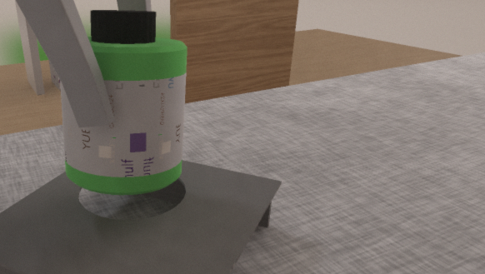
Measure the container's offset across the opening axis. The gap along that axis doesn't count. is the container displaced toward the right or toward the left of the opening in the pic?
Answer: toward the left
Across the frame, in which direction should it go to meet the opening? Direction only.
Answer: right
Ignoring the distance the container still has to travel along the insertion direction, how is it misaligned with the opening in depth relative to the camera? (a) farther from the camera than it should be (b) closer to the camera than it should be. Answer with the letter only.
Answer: b
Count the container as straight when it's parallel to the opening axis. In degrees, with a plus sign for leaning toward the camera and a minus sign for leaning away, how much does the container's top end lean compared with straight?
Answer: -5°
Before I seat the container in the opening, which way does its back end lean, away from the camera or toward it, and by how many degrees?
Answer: Away from the camera, by 5 degrees.
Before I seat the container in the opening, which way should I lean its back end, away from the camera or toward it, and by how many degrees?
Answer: Toward the camera, by 5 degrees.
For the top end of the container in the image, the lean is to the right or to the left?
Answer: right
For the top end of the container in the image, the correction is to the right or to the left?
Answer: left
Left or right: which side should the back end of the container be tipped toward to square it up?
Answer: Left
